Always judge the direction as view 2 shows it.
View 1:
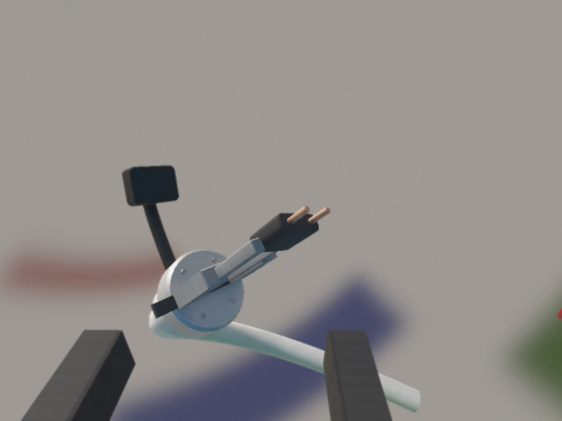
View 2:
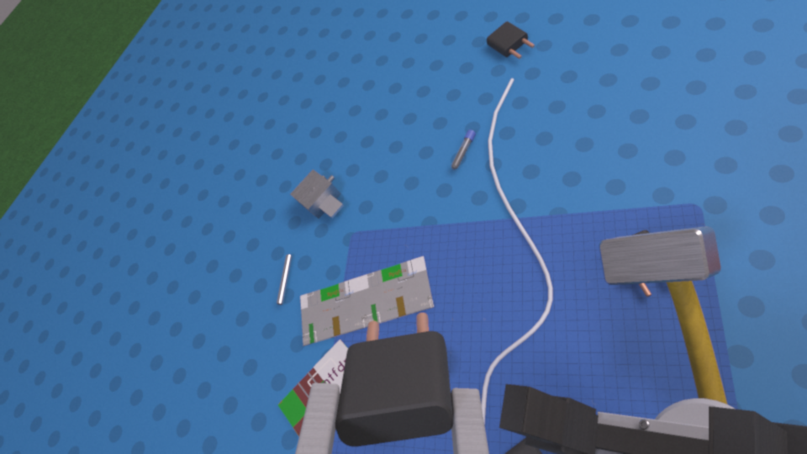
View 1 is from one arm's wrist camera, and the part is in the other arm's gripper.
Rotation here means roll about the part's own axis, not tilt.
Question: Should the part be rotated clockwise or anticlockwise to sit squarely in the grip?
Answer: Clockwise
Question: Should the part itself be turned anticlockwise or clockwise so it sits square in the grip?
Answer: Clockwise
